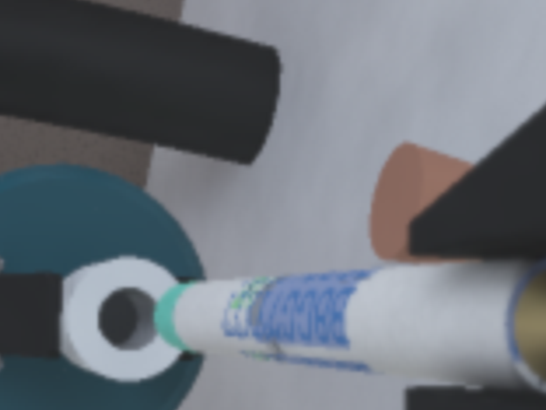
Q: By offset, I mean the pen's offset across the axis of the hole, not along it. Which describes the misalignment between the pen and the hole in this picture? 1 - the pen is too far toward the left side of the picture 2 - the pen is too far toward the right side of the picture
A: 2
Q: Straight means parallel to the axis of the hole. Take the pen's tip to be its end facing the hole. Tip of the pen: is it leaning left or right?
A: Left.
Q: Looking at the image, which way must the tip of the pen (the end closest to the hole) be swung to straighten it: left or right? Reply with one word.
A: right
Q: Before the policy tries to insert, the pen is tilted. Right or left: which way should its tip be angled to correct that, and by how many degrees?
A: Right, 3 degrees
